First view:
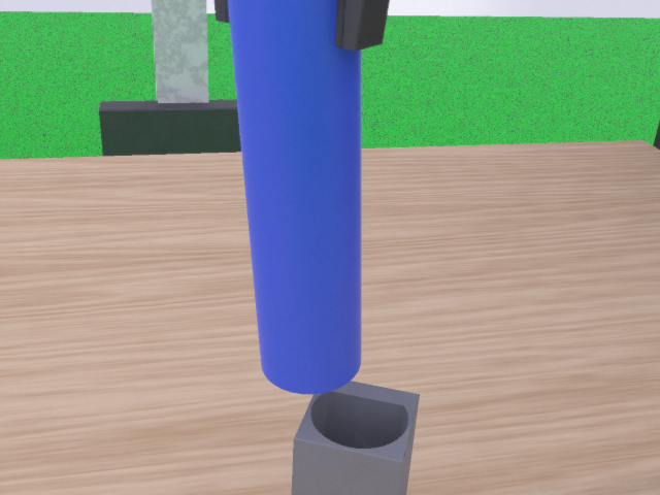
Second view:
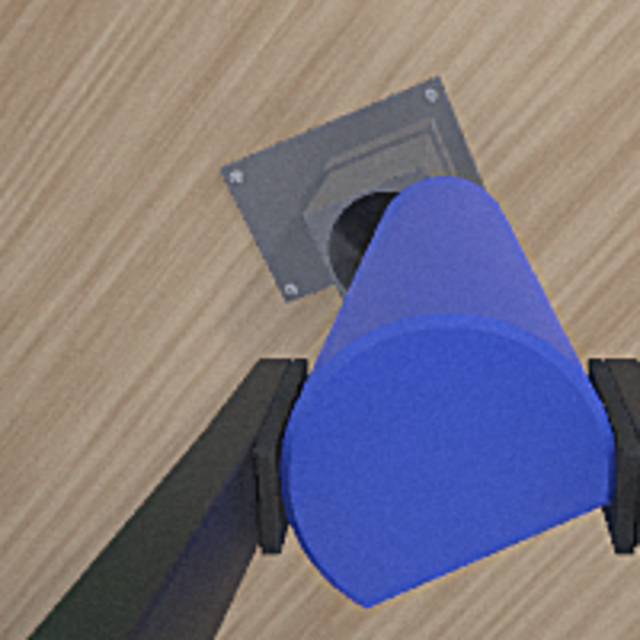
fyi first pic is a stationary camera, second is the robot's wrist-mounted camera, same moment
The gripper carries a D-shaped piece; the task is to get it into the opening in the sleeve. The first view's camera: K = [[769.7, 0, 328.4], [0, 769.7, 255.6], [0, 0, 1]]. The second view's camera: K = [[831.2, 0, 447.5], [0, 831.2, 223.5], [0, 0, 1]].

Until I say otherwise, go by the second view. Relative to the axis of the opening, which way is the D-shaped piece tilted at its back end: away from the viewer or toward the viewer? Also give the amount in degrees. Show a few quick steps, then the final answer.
If it were straight, the D-shaped piece would be seen about 17° from end-on
It's seen about 10° from end-on
Its back end leans 17 - 10 = 7° toward the viewer, so its tip points away from the viewer
So: 7° toward
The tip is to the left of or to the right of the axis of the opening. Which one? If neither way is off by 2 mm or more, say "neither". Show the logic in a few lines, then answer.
Tip at [444, 241], opening at [388, 250]
Gap along the axis ≈ 20.9 mm
Pushed straight in, it lands at [444, 220]
Its miss has a component of 51.4 px to the right
Scale that way ≈ 3.33 px/mm
Offset = 51.4 / 3.33 = 15.4 mm
So: Right
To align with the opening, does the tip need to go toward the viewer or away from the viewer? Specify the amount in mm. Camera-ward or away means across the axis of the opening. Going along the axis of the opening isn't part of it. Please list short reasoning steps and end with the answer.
The second view: tip at [444, 241], opening at [388, 250]
The first view: tip at [311, 362], opening at [359, 414]
Let g be the gap along the axis, d the offset away from the second view's camera, and s the offset to the right in the second view
s ≈ 15.4 mm
In the second view it looks -5.8 mm out along the axis: 0.31 g + 0.95 d - 0.1 s = -5.8
In the first view it looks 16.8 mm out along the axis: 0.78 g + 0.49 d + 0.4 s = 16.8
Solving: g = 20.7 mm, d = -11.2 mm
So: 11.2 mm away
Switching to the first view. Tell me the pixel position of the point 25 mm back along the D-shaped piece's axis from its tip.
[308, 306]
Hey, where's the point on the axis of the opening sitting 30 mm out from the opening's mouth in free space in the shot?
[365, 348]
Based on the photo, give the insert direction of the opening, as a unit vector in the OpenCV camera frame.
[-0.05, 0.88, 0.47]
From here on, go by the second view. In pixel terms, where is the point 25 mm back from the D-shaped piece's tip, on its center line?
[444, 259]
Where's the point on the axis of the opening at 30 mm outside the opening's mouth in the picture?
[381, 283]
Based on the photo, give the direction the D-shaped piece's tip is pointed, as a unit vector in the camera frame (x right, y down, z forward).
[-0.01, -0.16, 0.99]
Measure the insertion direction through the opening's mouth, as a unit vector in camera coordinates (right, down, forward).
[0.00, -0.27, 0.96]
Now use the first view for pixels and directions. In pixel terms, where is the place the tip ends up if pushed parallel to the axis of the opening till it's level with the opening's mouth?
[308, 408]
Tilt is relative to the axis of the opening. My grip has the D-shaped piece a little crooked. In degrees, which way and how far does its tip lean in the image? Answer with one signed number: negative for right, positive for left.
-4°
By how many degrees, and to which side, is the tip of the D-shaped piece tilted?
4° to the right
